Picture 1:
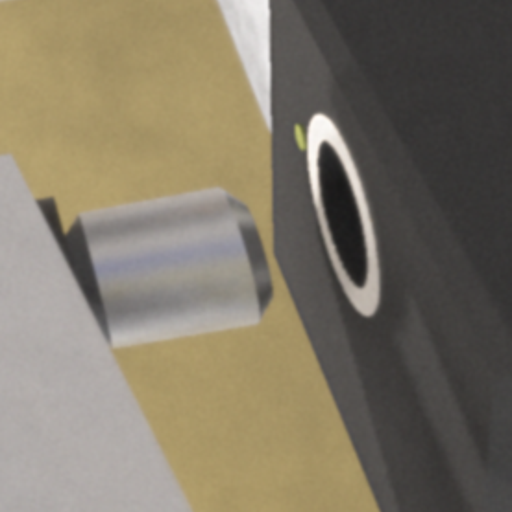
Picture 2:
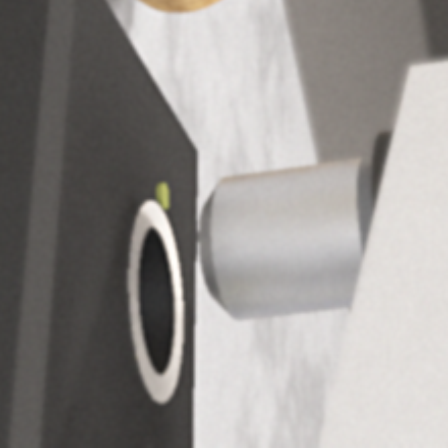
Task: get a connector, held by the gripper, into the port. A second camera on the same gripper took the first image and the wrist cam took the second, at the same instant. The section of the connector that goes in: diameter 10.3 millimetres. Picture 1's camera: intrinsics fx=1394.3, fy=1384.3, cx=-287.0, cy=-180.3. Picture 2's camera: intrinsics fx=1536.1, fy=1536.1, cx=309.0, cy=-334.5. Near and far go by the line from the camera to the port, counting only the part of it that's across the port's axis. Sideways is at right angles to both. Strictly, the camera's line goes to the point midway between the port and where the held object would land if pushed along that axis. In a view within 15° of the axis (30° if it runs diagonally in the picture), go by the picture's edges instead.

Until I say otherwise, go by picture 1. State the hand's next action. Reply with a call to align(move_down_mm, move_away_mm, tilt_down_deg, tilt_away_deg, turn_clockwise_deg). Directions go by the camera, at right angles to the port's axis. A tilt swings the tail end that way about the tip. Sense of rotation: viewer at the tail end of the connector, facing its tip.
align(-2.0, -4.4, -3, -2, 0)
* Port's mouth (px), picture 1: [342, 213]
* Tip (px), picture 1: [257, 250]
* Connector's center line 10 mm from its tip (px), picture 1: [126, 274]
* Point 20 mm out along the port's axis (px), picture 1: [67, 245]
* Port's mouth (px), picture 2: [156, 299]
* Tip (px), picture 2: [213, 250]
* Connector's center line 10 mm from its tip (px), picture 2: [341, 233]
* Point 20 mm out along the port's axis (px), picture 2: [412, 271]
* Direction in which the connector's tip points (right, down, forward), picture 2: [-0.96, 0.20, 0.19]
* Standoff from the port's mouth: 5.7 mm
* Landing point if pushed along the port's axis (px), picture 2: [140, 258]
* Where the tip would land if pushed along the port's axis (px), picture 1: [334, 241]
